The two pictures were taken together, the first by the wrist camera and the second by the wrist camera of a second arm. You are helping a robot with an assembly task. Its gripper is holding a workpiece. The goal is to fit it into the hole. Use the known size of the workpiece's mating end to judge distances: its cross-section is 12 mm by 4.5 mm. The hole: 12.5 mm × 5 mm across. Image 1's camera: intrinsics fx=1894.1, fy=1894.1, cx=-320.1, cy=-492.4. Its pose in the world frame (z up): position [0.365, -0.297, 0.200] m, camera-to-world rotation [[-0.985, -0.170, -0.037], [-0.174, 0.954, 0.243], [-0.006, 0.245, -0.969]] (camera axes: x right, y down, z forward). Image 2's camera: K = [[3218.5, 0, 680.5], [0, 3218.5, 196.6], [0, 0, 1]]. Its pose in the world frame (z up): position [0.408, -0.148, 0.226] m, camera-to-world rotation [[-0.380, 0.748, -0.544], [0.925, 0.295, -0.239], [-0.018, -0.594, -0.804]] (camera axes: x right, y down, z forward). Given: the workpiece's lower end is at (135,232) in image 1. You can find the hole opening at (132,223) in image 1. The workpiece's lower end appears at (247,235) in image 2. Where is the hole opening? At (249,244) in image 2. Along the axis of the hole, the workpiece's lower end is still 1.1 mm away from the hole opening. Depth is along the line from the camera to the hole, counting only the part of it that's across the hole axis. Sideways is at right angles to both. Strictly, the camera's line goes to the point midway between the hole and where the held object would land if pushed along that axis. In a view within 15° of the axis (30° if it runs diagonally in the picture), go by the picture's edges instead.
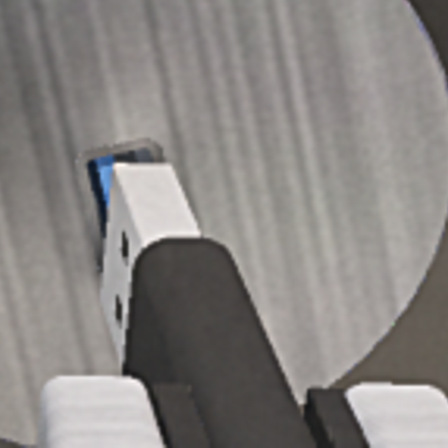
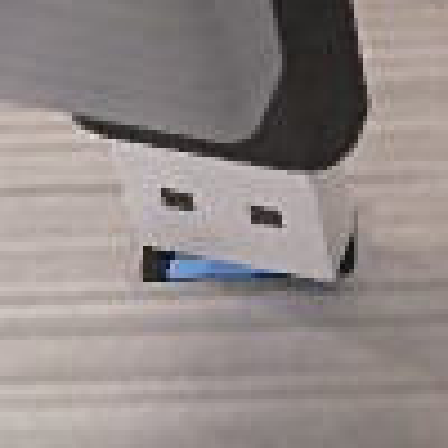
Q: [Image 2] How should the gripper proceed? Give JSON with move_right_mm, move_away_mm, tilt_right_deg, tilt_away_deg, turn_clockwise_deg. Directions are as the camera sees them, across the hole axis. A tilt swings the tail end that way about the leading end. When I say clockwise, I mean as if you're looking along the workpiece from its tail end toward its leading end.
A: {"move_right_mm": 0.0, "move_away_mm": 0.1, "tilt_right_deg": 0, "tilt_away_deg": 0, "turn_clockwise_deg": -16}
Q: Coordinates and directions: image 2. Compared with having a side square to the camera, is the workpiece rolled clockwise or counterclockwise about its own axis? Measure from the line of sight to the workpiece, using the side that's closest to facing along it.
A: Clockwise
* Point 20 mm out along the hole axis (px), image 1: (201,409)
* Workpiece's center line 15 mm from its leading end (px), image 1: (185,367)
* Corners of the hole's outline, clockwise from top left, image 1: (84,160), (150,146), (180,286), (116,299)
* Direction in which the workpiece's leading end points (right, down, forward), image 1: [0.01, -0.24, 0.97]
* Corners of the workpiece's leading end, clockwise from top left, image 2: (163,186), (356,223), (333,285), (138,247)
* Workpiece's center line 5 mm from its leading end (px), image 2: (236,184)
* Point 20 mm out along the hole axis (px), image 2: (202,28)
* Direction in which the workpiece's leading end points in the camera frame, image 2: [0.02, 0.59, 0.80]
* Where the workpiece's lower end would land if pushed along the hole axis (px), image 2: (250,245)
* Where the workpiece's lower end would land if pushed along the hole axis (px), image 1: (132,224)
